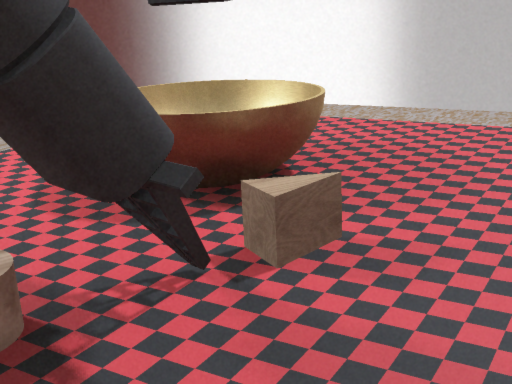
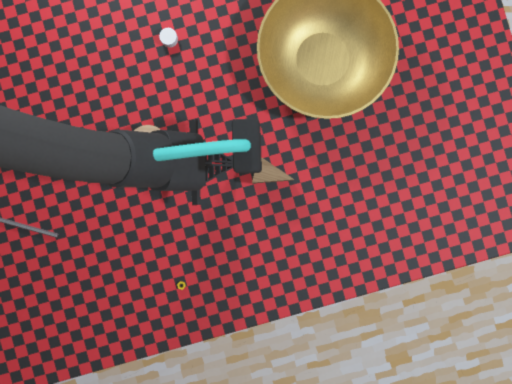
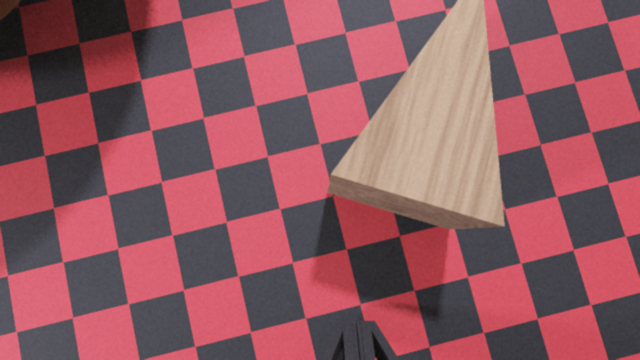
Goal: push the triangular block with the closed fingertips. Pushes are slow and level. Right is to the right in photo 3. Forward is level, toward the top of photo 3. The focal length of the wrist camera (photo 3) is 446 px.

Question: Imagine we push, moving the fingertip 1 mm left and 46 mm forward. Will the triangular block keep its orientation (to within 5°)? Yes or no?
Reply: No

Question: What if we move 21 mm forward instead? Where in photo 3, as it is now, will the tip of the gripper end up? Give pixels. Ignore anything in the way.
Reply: (354, 249)

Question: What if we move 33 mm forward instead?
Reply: (354, 204)

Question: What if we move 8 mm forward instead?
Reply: (355, 298)

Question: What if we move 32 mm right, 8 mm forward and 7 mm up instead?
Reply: (486, 302)
